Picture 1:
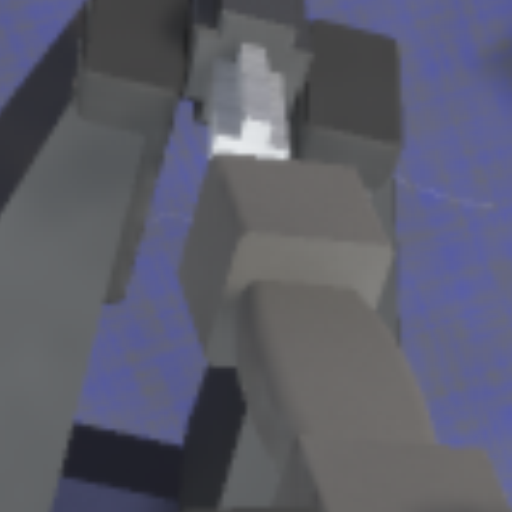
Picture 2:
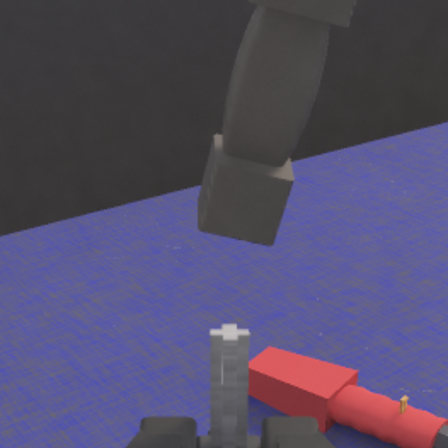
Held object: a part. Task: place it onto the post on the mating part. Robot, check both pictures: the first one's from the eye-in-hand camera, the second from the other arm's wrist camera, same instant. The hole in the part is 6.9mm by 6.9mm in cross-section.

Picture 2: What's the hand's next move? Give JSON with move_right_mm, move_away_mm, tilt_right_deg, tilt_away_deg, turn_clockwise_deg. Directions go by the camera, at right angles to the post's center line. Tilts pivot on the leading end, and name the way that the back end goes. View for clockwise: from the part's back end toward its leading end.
{"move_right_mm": -0.5, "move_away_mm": -1.3, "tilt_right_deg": -14, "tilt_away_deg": 9, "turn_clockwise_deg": 1}
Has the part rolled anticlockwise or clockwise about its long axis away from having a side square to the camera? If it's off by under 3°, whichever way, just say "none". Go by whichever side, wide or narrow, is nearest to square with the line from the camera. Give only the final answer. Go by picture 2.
anticlockwise
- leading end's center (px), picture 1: (265, 222)
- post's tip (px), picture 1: (249, 156)
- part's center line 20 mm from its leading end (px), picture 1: (325, 376)
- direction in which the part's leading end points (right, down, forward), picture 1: [-0.24, -0.60, 0.77]
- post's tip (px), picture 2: (229, 332)
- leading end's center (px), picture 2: (234, 222)
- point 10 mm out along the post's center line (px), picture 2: (230, 275)
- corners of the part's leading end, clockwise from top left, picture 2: (197, 198), (268, 214), (273, 248), (196, 231)
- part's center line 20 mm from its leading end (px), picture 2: (269, 101)
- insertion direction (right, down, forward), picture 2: [0.00, 0.91, 0.41]
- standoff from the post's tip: 18 mm
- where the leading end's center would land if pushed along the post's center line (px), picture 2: (233, 329)
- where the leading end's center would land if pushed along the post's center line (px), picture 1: (259, 143)
